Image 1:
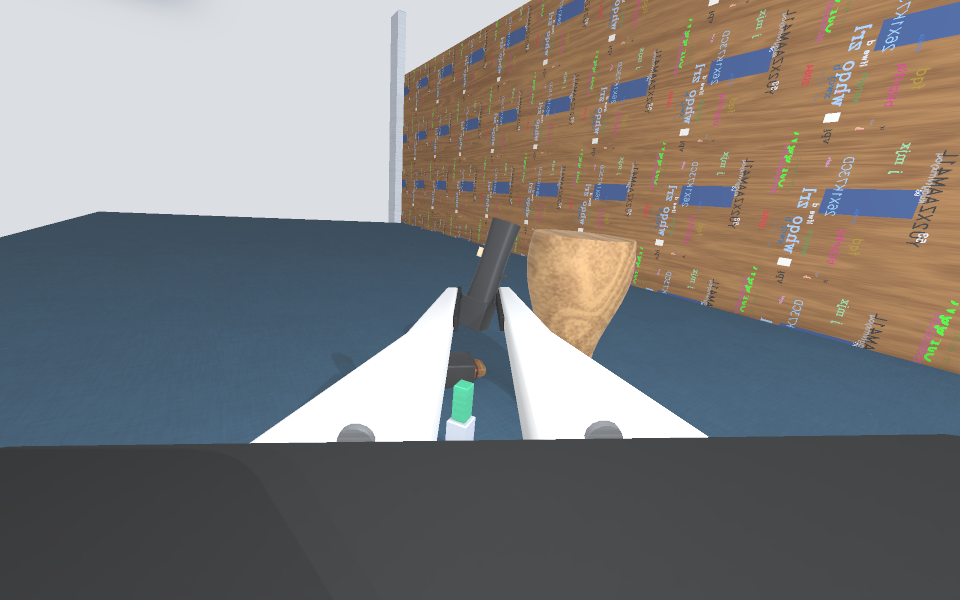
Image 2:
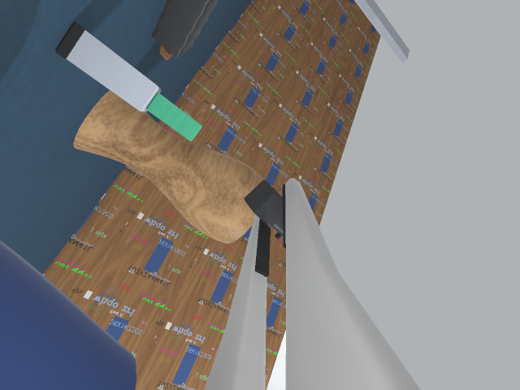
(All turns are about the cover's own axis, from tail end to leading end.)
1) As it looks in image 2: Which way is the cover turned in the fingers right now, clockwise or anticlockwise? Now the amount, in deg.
anticlockwise, 23°
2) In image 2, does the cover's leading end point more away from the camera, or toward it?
toward
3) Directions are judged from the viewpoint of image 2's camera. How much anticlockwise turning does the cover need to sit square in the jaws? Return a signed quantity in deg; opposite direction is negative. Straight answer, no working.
-23
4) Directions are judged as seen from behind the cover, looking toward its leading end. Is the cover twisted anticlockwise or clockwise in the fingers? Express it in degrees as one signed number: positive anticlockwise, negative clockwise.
-23
